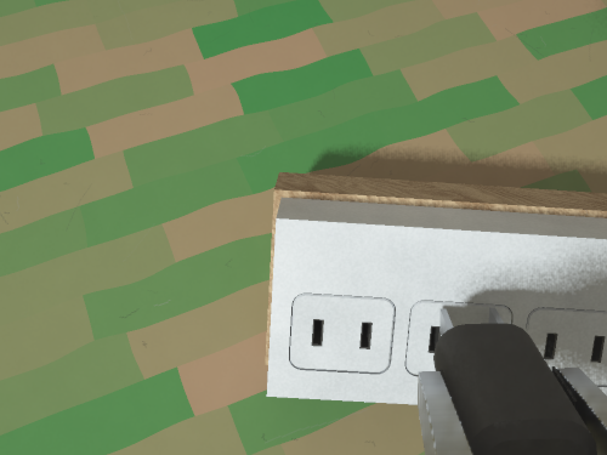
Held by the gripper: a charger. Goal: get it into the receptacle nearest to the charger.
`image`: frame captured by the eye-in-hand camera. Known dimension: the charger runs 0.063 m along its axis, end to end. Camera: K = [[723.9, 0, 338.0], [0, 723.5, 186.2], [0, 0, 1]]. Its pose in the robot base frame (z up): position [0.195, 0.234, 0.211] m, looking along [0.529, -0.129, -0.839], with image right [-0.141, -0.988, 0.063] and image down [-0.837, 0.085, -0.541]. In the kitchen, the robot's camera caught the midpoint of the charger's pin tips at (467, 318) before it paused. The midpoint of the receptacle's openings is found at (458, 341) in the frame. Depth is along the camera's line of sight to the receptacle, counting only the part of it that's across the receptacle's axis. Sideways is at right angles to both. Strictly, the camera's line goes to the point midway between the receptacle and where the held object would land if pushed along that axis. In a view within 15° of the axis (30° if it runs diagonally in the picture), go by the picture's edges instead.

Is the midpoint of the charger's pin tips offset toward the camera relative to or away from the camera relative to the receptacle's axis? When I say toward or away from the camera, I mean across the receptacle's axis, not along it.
toward
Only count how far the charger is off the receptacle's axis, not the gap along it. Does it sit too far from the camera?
No.
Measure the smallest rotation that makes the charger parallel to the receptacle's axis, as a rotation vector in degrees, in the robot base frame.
[0, 0, 0]
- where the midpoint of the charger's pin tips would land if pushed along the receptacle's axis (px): (465, 315)
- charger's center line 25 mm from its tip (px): (487, 364)
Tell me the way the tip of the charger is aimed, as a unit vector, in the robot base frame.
[0.71, -0.13, -0.69]
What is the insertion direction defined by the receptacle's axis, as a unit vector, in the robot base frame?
[0.71, -0.13, -0.69]
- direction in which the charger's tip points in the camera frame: [-0.02, -0.23, 0.97]
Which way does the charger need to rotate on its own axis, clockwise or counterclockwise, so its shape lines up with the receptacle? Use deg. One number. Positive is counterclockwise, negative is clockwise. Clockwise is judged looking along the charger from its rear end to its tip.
-5
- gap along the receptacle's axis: 2 mm
